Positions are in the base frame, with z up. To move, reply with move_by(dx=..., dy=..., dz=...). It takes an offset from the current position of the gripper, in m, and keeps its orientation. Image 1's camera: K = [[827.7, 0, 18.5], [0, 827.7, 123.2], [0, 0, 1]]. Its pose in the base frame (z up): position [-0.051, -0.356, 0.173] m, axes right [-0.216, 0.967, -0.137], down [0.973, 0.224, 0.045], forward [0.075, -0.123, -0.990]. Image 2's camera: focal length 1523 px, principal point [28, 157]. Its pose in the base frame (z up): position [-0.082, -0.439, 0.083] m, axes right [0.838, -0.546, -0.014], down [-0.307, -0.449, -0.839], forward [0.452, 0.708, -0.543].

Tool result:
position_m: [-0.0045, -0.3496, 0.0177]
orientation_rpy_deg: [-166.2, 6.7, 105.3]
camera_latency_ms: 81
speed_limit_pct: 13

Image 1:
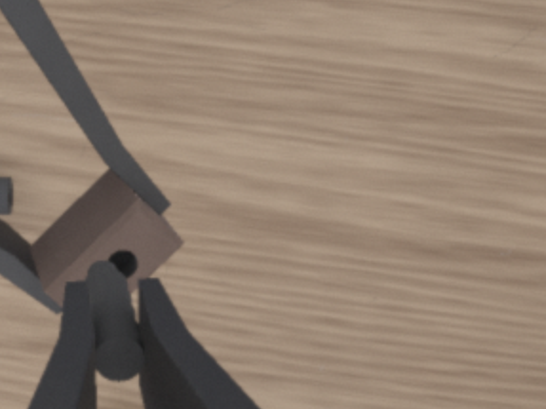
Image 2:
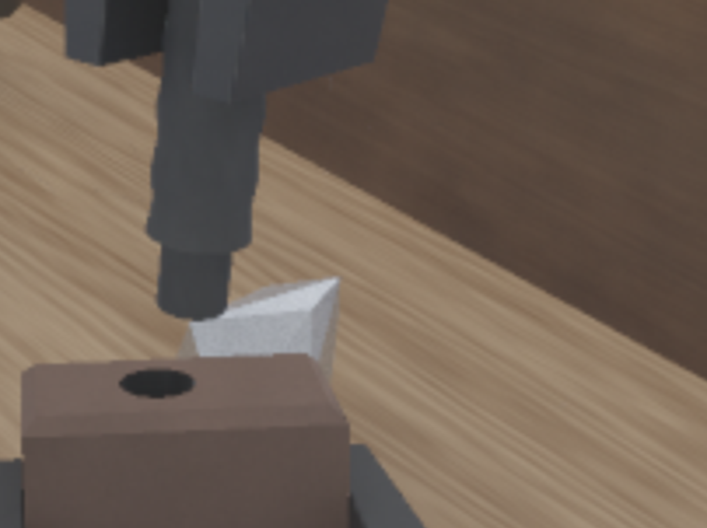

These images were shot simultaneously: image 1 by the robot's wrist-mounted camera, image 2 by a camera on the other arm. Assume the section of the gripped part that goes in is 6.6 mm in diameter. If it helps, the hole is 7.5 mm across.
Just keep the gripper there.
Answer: move_by(dx=0.0000, dy=0.0000, dz=0.0000)
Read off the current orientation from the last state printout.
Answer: [-166.2, 6.7, 105.3]
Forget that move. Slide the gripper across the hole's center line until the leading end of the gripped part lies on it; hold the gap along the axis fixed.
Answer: move_by(dx=0.0013, dy=0.0072, dz=-0.0024)
